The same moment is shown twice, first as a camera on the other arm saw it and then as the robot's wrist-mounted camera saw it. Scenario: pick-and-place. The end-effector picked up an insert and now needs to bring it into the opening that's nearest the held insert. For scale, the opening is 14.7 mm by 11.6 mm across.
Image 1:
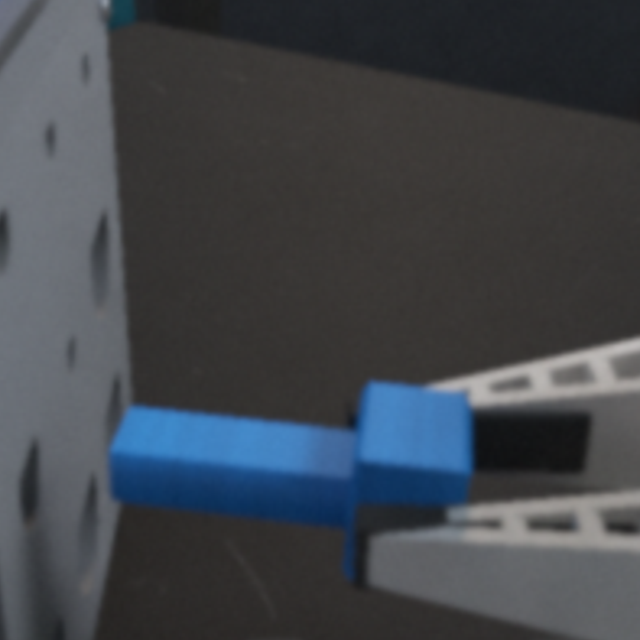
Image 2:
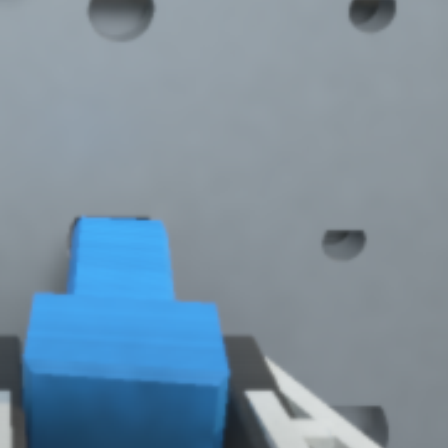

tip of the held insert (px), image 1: (120,452)
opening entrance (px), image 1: (30,480)
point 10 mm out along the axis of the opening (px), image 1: (97,481)
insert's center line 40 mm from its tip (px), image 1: (396,483)
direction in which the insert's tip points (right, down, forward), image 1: [-0.99, -0.11, 0.11]
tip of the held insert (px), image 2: (119,243)
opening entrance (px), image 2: (111,241)
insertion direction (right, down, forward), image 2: [0.00, -0.30, 0.95]
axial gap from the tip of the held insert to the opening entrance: 13.9 mm
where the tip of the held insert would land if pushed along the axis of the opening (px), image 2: (108,209)
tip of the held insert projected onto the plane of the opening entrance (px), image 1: (25,451)
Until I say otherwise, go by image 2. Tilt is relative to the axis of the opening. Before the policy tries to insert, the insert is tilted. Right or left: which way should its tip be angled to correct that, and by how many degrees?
Left, 8 degrees
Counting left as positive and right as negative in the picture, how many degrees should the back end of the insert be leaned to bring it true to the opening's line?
-8°
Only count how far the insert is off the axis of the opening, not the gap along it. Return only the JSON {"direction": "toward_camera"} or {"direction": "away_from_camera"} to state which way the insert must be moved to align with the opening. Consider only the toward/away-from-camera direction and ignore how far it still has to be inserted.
{"direction": "away_from_camera"}
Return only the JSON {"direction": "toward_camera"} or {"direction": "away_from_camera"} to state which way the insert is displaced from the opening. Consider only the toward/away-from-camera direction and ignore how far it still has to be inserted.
{"direction": "toward_camera"}
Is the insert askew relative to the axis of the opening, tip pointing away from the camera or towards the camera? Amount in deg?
0°
